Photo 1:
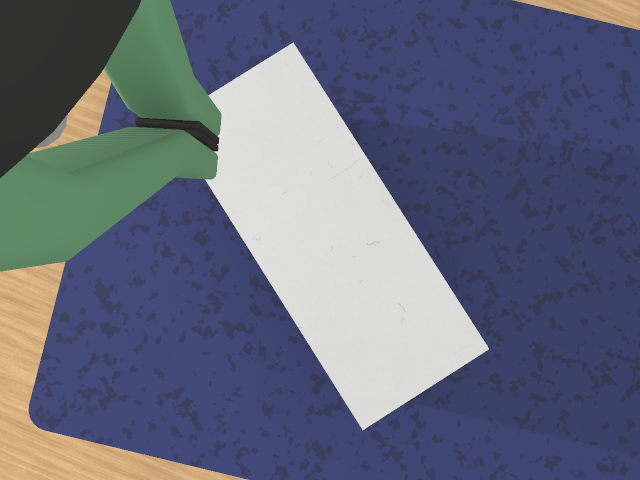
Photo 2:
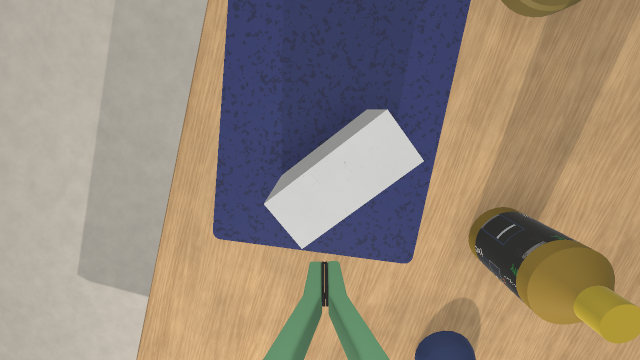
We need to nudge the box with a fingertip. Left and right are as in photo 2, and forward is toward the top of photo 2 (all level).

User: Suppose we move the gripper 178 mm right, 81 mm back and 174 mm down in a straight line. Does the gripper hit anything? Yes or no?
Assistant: Yes
